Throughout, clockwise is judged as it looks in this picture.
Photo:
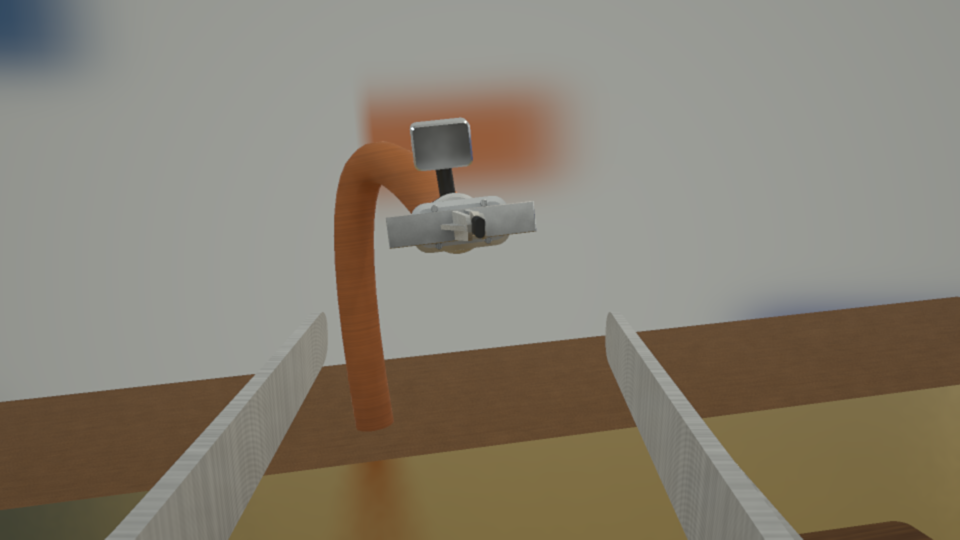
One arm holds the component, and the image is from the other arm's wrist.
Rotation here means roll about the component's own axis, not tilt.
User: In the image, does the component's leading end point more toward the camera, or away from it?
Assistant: Toward

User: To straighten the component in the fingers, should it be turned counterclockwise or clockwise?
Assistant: Counterclockwise

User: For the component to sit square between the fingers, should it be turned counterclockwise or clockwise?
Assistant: Counterclockwise
